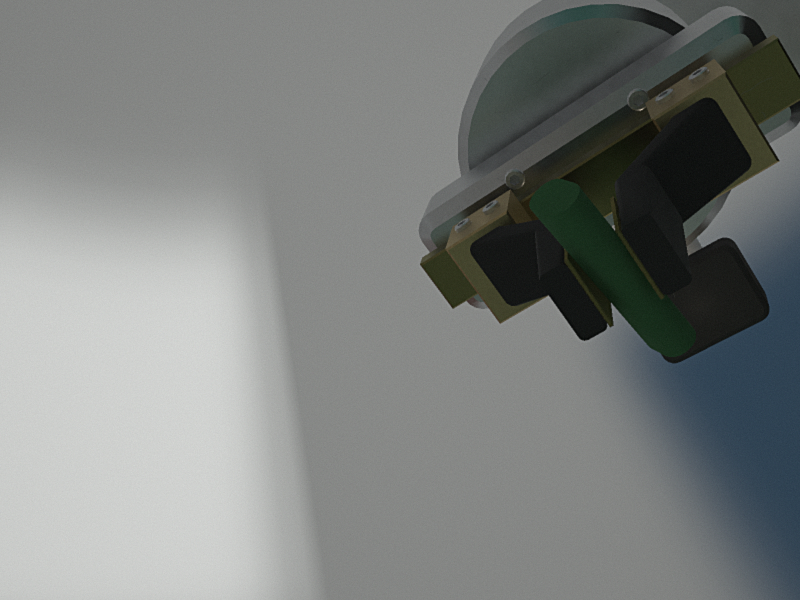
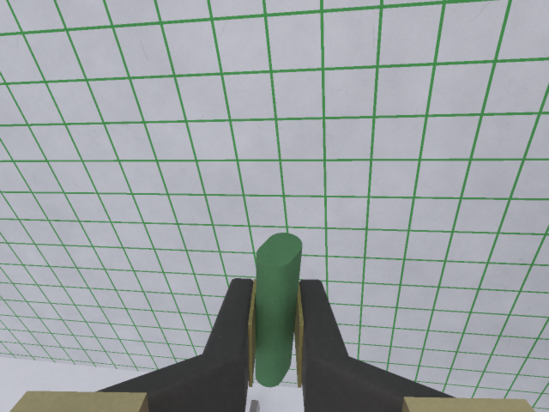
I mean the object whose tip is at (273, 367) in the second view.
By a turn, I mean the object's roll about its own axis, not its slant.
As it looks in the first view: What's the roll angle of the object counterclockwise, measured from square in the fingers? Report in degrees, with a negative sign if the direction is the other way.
29

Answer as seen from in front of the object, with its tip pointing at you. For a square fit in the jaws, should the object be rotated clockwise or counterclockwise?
Clockwise
